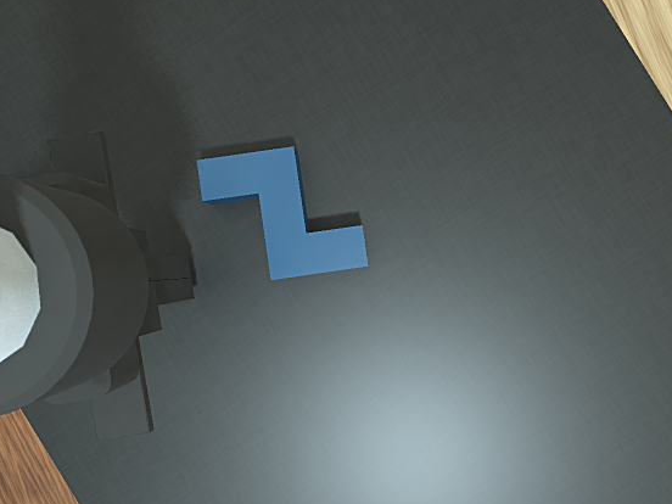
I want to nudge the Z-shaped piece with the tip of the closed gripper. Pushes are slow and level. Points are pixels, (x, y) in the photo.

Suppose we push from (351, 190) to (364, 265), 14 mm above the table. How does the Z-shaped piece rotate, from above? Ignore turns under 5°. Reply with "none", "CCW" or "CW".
CW
